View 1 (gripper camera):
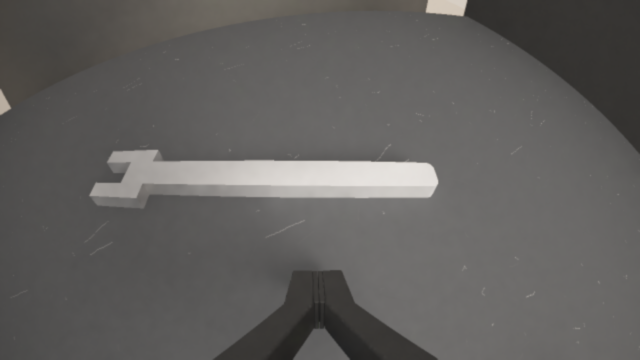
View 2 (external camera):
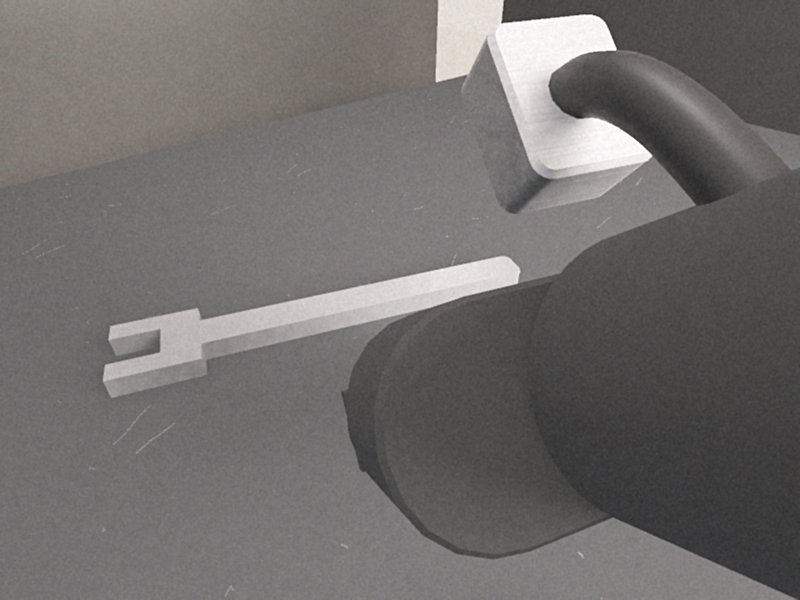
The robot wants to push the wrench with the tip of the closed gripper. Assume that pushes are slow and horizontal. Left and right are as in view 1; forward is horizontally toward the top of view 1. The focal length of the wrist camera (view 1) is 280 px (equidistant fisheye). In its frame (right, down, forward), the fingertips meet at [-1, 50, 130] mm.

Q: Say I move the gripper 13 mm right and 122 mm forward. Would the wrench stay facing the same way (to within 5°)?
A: No.

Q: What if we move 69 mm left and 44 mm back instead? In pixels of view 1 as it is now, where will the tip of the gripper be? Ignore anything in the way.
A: [171, 355]
